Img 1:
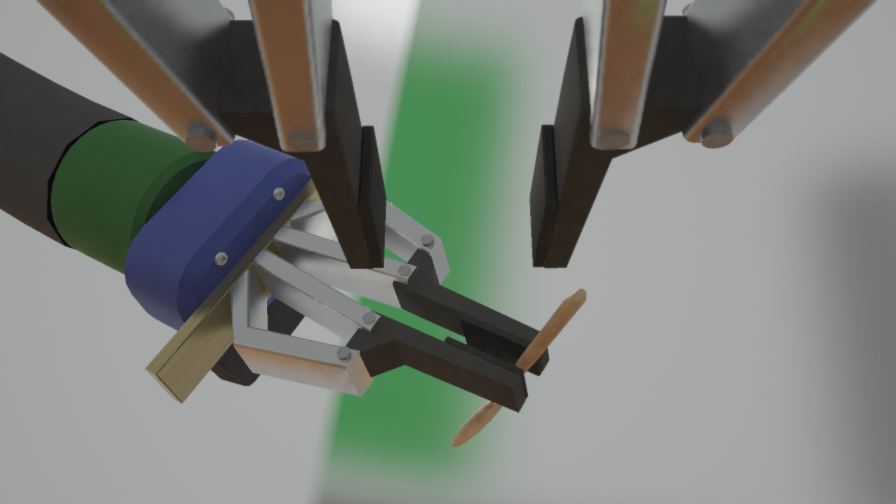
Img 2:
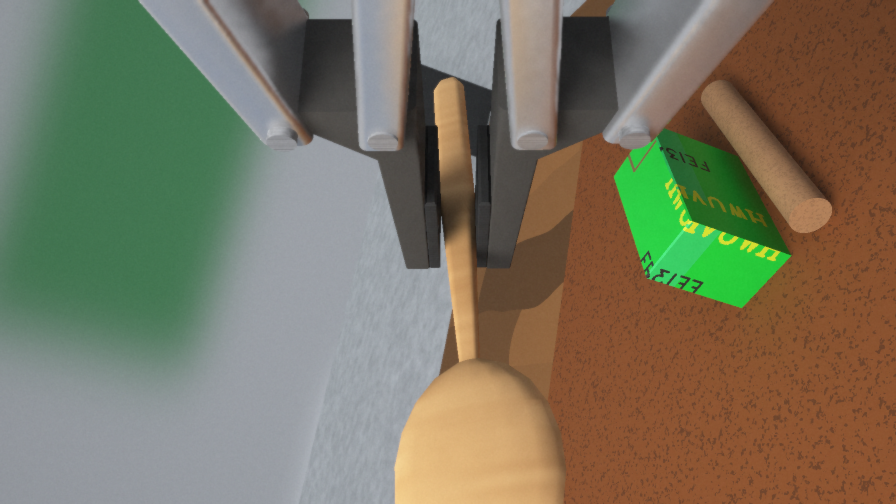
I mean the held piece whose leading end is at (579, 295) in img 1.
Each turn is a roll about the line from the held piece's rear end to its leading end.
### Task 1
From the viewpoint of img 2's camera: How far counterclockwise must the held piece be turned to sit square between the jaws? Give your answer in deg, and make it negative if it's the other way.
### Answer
-16
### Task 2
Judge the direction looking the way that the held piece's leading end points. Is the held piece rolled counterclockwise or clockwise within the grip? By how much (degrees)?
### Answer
counterclockwise, 16°
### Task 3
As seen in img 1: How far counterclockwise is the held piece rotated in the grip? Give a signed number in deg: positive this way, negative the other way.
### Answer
-16
